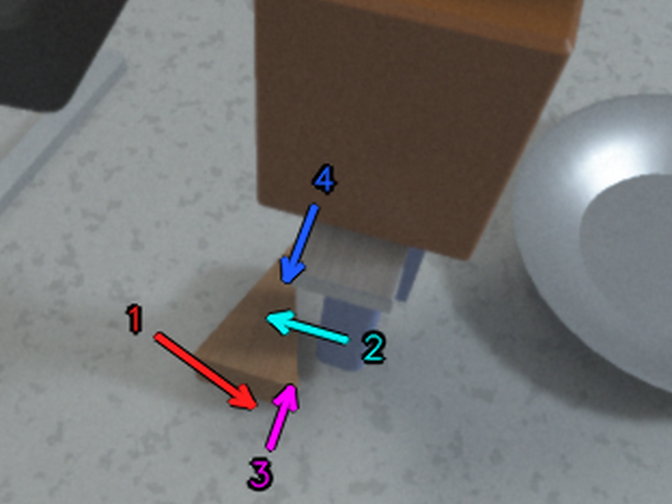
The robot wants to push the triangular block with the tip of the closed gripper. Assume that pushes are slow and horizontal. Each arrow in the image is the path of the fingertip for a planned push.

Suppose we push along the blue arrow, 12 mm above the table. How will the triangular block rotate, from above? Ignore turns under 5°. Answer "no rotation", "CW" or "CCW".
no rotation
